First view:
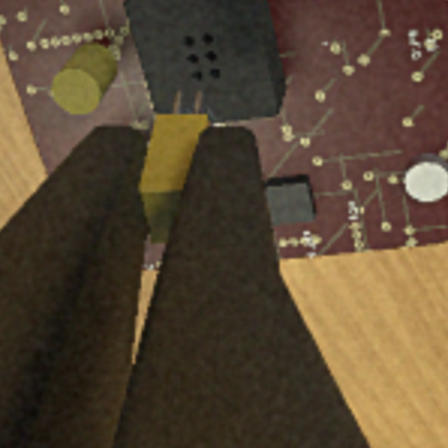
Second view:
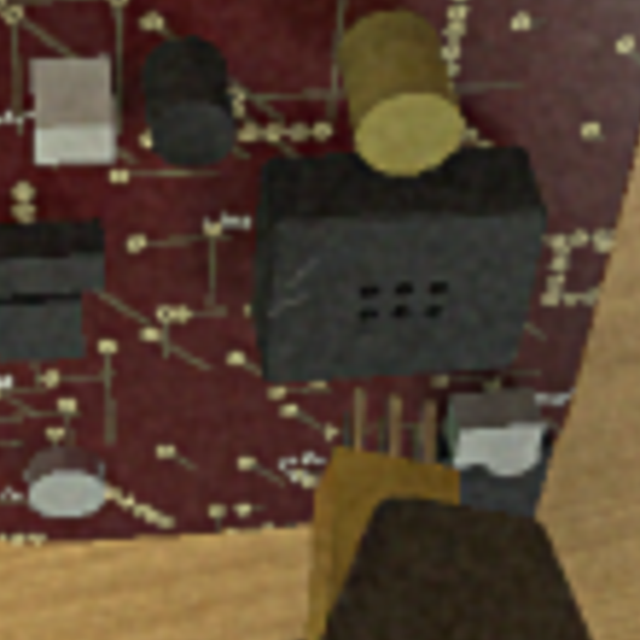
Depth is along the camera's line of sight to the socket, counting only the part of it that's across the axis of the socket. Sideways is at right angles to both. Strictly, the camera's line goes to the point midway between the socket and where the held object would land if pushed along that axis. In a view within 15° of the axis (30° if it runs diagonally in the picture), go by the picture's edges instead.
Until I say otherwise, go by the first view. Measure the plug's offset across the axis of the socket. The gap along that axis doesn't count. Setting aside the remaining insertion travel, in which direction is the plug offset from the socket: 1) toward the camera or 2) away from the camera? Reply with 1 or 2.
2
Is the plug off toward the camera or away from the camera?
away from the camera
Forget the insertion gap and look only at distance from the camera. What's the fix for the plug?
Move it toward the camera.
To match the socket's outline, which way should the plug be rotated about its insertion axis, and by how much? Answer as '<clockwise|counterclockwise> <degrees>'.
counterclockwise 11
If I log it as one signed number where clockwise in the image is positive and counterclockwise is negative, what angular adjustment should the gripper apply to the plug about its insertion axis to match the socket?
-11°
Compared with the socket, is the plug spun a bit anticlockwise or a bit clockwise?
clockwise
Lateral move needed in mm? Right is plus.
-2 mm
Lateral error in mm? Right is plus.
2 mm
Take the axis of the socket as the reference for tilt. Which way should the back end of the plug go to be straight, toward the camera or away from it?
Toward the camera, by 7°.
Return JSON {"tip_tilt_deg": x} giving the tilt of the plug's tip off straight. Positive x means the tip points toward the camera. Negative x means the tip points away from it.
{"tip_tilt_deg": 7}
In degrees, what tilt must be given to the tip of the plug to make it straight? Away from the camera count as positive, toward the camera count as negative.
+7°
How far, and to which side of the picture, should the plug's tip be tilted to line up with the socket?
9° to the right
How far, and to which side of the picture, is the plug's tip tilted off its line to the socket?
9° to the left
